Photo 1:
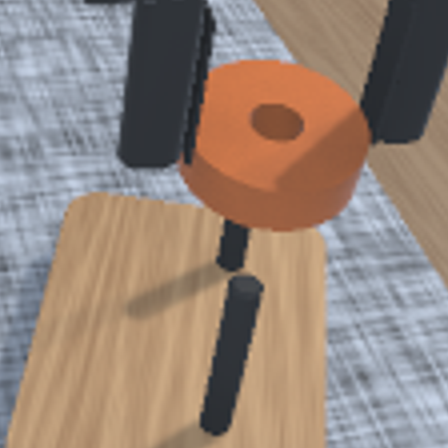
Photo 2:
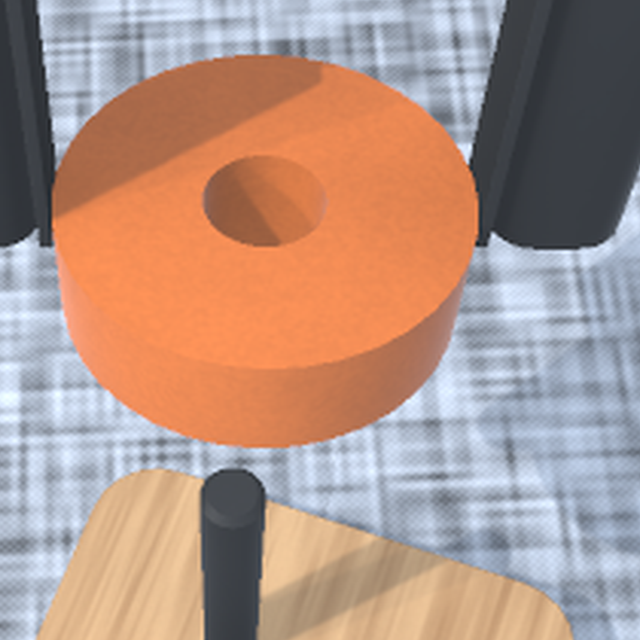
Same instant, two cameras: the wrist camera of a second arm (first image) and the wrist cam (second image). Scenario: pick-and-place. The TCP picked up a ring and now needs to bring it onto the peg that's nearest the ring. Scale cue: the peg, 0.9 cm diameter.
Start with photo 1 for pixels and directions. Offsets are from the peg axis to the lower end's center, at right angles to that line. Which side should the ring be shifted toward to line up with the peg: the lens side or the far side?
the far side

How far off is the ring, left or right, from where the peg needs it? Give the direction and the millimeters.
1 mm left

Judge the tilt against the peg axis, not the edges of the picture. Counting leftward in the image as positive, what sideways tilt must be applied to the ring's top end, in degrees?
2°

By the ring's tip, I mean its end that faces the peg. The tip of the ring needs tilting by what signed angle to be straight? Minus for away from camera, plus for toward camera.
+7°
